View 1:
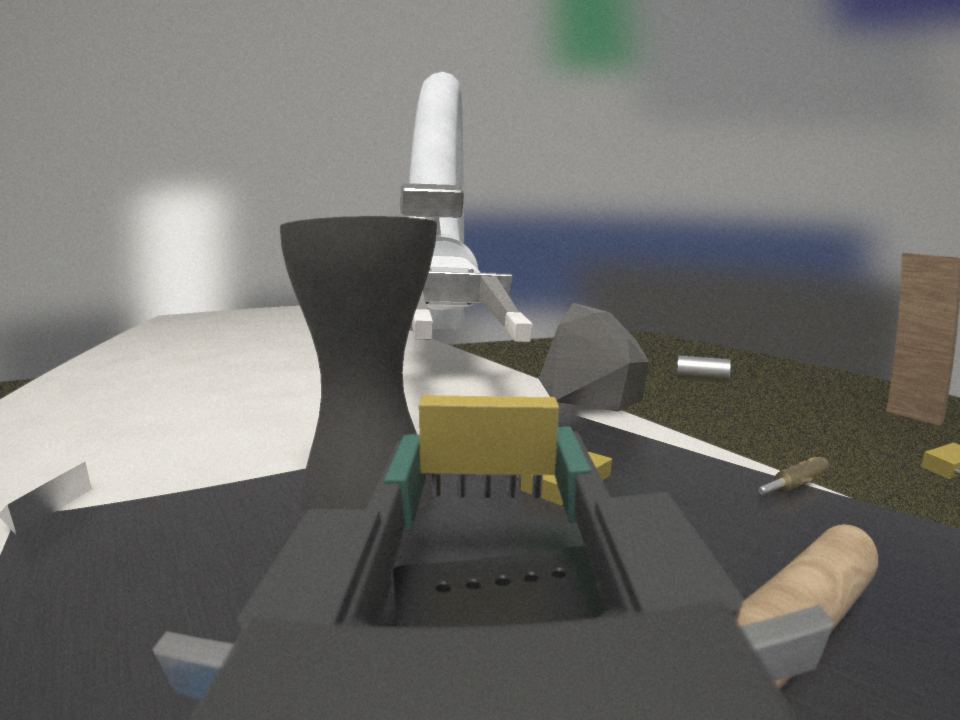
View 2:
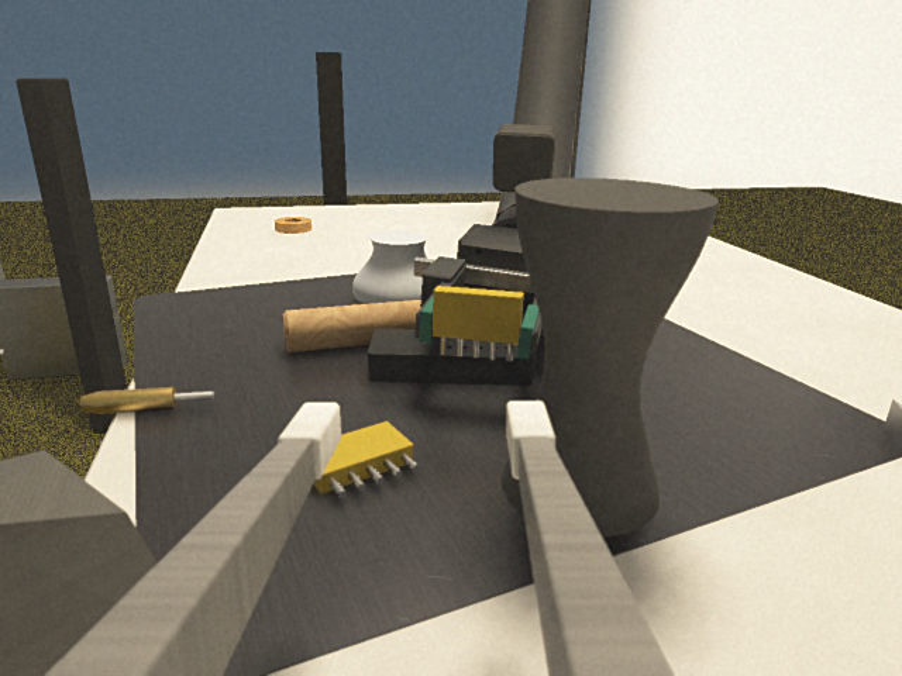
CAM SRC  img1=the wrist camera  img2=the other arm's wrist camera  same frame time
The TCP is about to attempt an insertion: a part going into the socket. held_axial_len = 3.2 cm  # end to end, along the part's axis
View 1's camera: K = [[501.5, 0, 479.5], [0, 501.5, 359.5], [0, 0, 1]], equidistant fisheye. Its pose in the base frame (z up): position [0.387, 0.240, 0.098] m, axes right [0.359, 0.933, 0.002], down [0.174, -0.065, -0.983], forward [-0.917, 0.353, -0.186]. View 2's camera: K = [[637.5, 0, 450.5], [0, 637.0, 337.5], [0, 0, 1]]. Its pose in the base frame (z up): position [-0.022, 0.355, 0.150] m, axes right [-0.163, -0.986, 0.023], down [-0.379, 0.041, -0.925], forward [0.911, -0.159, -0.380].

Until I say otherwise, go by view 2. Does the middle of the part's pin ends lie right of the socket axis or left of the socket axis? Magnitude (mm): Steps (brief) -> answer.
Bottom at (475, 356), socket at (478, 347)
Gap along the axis ≈ 9.5 mm
Pushed straight in, it lands at (475, 374)
Its miss has a component of 2.4 px left
Scale that way ≈ 1.96 px/mm
Offset = 2.4 / 1.96 = 1.2 mm
So: Left, 1.2 mm

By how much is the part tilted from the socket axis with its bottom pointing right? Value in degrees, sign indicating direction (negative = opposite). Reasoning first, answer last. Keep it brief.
Bottom at (475, 356)
30 mm back along its center line: (478, 296)
If it were straight, that would be at (478, 297)
The difference has a component of 0.1 px left
At about 2.16 px/mm, that's 0.1 / 2.16 = 0.0 mm
Its top leans asin(0.0 / 30) = 0° that way
So: 0

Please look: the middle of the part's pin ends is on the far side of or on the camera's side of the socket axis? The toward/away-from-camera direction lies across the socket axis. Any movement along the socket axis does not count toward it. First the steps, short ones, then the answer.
View 2: bottom at (475, 356), socket at (478, 347)
View 1: bottom at (487, 495), socket at (502, 580)
Let g be the gap along the axis, d the offset away from view 2's camera, and s the offset to the right in view 2
s ≈ -1.2 mm
In view 2 it looks -4.6 mm out along the axis: 0.92 g + 0.39 d = -4.6
In view 1 it looks 27.4 mm out along the axis: 0.81 g - 0.57 d - 0.12 s = 27.4
Solving: g = 9.5 mm, d = -34.3 mm
So: Camera's side

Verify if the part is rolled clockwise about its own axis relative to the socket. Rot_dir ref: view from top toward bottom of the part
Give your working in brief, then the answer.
Across its bottom, its midline runs from (440, 353) to (512, 360)
Matched to the socket, that would run from (439, 355) to (512, 357)
So it's rolled about 12° clockwise
So: Yes

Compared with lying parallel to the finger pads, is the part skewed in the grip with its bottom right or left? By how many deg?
Right, 4°

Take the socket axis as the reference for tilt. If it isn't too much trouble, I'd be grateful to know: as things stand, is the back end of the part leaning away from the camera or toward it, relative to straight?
Away

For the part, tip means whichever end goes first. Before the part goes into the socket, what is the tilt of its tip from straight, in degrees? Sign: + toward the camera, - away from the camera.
+3°
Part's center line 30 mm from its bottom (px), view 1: (488, 408)
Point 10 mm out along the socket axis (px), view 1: (503, 550)
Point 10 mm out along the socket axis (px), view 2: (479, 330)
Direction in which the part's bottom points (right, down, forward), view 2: [-0.02, 0.95, 0.32]
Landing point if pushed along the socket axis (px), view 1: (486, 521)

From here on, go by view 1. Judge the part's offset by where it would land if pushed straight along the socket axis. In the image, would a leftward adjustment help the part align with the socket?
No

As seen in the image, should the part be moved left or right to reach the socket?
Right
